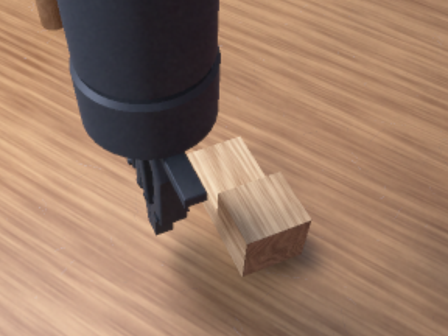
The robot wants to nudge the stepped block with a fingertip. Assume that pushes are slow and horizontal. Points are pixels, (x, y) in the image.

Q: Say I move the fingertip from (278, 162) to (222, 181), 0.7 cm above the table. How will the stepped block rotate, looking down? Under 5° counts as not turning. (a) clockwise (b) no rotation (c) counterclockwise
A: c
